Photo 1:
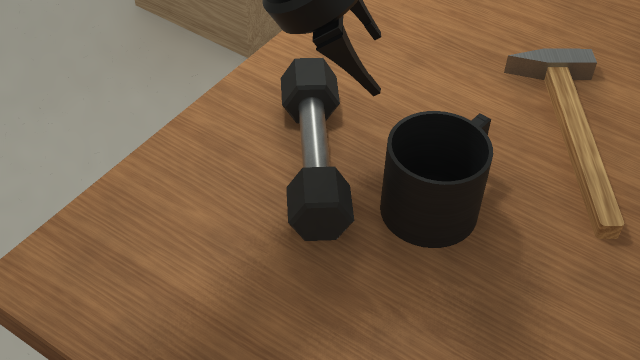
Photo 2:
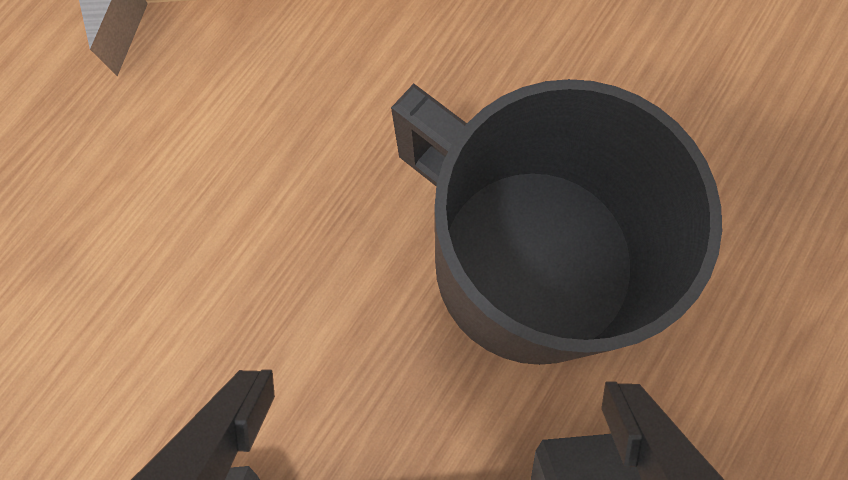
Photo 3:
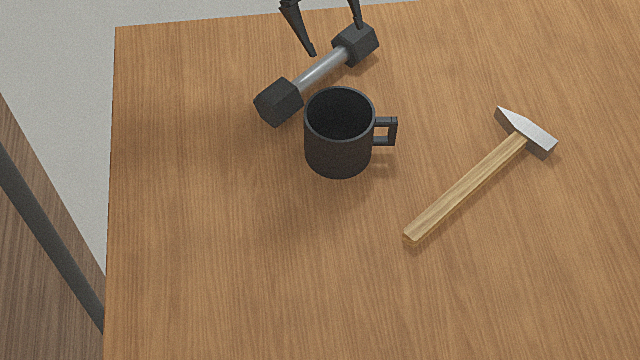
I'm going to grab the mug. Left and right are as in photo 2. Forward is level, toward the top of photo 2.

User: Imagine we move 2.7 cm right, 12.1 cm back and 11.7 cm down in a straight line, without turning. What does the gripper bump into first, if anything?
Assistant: Nothing
